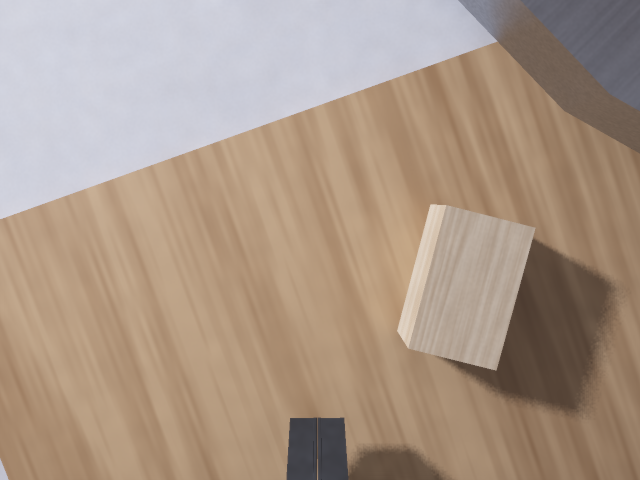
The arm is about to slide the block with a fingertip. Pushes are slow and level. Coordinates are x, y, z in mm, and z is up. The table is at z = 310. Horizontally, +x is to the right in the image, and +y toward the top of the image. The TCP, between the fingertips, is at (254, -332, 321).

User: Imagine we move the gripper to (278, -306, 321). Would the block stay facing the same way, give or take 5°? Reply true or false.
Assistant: true

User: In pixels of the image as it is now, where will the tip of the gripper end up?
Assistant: (419, 331)
